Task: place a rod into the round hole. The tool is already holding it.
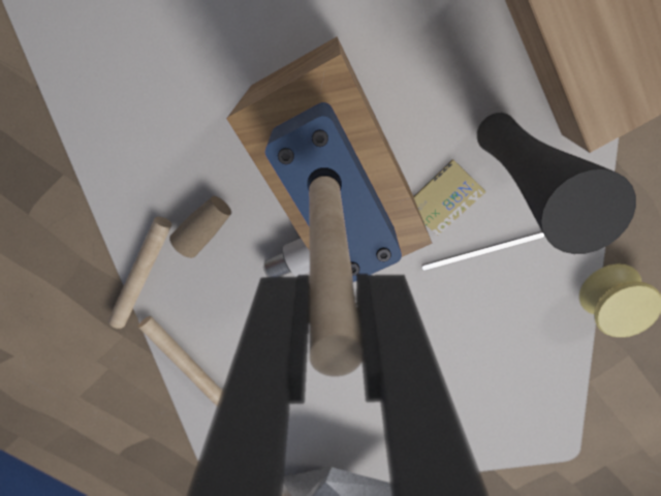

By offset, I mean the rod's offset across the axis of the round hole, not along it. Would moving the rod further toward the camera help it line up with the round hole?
No

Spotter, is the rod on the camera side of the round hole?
Yes

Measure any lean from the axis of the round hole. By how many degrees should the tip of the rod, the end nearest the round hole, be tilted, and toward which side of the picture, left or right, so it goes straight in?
2° to the right

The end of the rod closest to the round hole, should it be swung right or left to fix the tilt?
It should be swung right.
